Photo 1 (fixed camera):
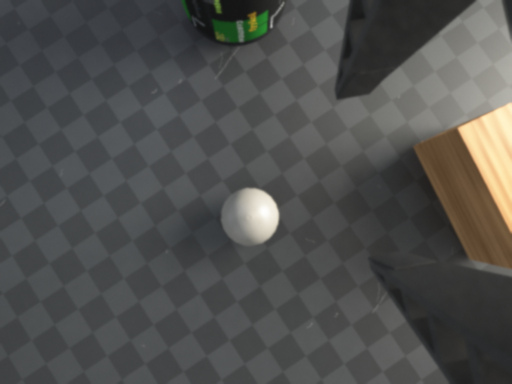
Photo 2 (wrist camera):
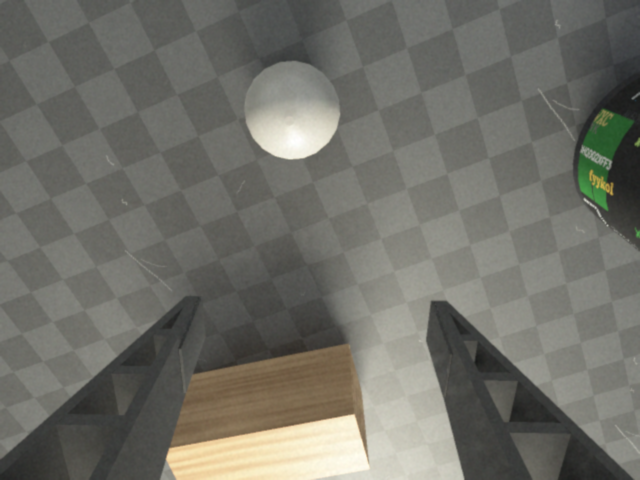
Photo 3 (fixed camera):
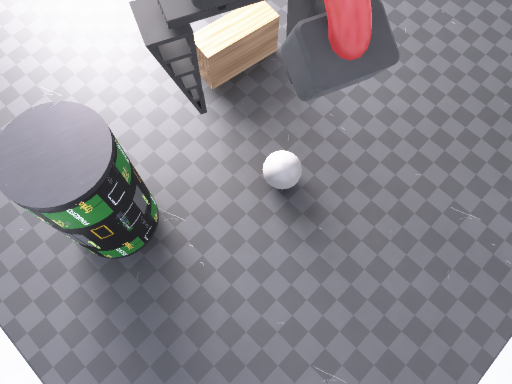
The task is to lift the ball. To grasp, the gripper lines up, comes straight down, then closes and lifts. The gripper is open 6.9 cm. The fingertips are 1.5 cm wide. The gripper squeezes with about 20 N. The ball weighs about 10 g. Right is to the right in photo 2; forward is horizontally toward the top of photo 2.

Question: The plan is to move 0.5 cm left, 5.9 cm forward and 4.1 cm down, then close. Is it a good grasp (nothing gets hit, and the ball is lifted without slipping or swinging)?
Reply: Yes.

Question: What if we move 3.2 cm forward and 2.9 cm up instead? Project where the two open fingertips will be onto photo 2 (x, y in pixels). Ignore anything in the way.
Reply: [165, 267] and [462, 273]
